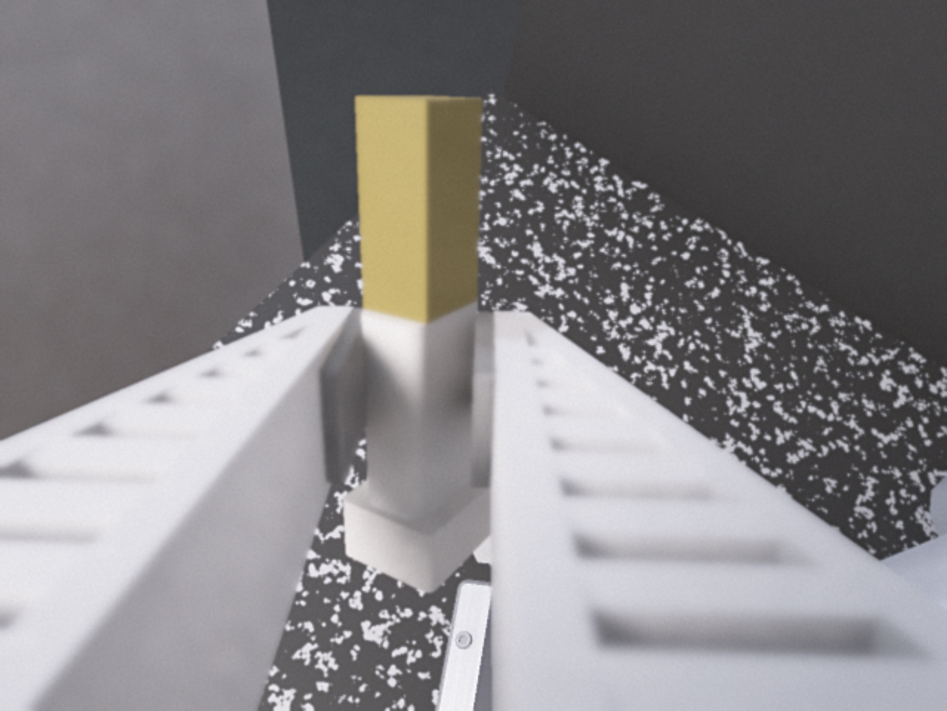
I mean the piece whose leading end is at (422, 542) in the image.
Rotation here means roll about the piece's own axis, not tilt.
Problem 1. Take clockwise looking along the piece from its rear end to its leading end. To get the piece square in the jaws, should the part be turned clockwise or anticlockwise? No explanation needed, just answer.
Anticlockwise
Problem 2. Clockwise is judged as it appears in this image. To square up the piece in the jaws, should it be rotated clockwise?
No
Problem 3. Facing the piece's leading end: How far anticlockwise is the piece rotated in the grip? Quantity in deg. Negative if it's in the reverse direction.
31
